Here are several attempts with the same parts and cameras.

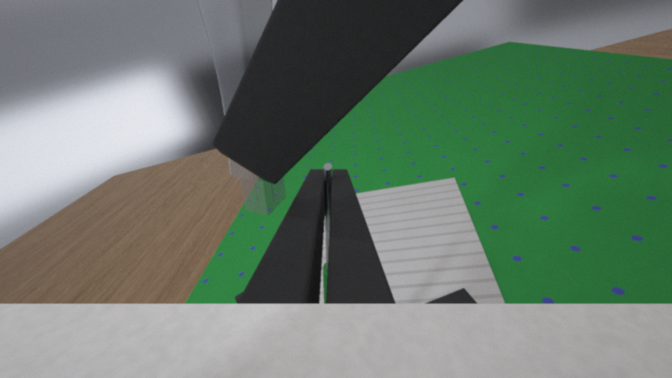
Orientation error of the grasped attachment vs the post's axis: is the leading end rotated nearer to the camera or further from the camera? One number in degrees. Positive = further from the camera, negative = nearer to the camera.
0
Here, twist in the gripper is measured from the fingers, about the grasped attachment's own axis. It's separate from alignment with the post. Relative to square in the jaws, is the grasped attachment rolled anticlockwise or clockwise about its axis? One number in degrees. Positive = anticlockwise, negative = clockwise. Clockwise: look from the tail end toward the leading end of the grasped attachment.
-20
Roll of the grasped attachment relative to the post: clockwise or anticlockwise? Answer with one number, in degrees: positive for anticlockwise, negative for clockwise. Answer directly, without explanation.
-20
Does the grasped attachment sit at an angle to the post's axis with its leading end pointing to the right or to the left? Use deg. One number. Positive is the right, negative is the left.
0
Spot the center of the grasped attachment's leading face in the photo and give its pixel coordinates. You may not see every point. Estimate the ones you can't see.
[266, 203]

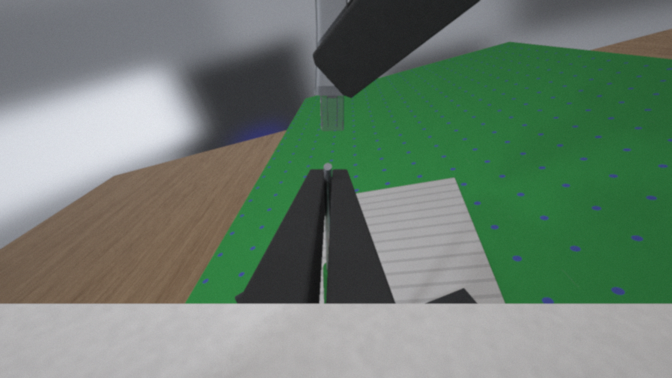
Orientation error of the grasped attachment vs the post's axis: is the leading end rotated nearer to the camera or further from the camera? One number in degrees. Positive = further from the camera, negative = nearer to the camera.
-1
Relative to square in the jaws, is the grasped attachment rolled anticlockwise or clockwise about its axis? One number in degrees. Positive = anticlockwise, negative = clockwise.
0
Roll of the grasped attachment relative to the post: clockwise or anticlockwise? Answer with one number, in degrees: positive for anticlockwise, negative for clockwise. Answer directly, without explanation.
0
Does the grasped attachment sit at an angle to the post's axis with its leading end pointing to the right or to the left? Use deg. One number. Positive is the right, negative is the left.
0
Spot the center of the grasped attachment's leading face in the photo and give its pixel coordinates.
[332, 126]

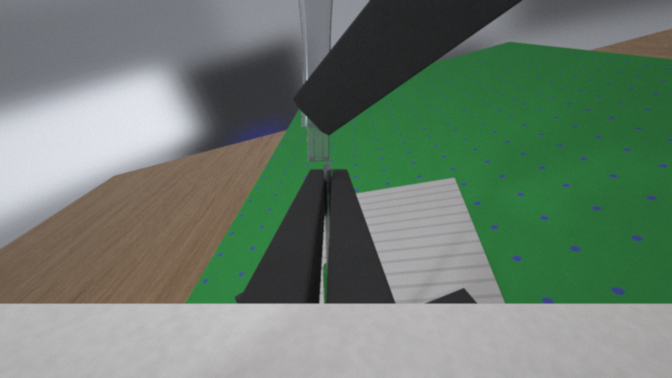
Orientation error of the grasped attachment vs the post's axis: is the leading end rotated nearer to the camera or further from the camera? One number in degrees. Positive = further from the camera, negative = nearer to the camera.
-15
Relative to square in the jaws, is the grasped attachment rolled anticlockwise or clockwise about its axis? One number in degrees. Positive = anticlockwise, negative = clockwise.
10
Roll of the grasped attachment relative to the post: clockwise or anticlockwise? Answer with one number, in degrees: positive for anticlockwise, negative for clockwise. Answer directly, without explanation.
3
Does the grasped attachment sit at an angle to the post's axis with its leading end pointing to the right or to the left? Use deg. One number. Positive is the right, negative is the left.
-1
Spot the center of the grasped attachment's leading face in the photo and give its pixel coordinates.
[318, 158]
